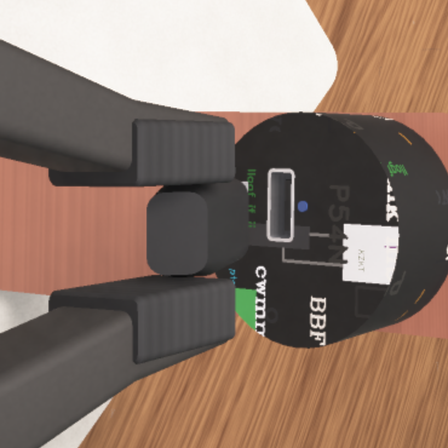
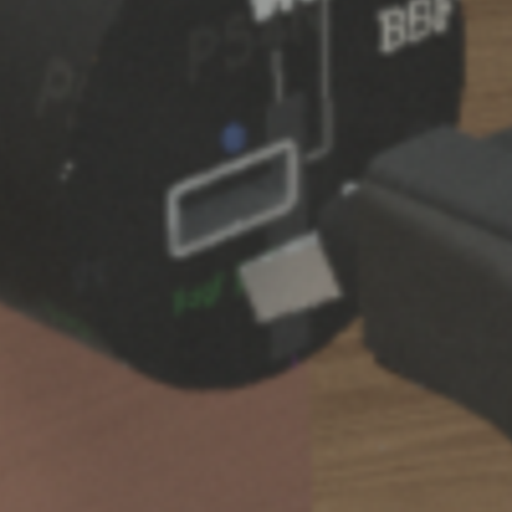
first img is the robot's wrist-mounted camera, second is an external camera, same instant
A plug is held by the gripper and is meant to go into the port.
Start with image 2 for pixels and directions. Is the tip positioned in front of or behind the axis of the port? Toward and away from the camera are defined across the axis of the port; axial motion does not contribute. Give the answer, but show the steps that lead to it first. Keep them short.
Image 2: tip at (302, 269), port at (233, 198)
Image 1: tip at (235, 214), port at (280, 205)
Let g be the gap along the axis, d the offset away from image 2's camera, and s the offset downward in image 2
s ≈ 2.9 mm
In image 2 it looks 7.3 mm out along the axis: 0.74 g + 0.67 d = 7.3
In image 1 it looks 1.0 mm across the axis (down is positive): 0.74 d - 0.67 s = 1.0
Solving: g = 6.3 mm, d = 4.0 mm
Answer: behind

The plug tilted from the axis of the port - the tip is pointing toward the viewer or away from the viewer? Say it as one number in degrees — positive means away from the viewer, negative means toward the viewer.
20

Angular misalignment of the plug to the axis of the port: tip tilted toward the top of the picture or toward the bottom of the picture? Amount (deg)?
down, 24°
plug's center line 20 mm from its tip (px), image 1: (205, 224)
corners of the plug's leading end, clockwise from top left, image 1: (222, 181), (248, 181), (249, 246), (223, 247)
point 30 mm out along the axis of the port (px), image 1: (144, 217)
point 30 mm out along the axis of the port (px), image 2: (501, 320)
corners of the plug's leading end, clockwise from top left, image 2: (236, 269), (345, 218), (366, 269), (258, 322)
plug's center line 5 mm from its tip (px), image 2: (338, 257)
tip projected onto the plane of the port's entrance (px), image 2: (248, 244)
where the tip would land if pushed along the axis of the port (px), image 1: (261, 212)
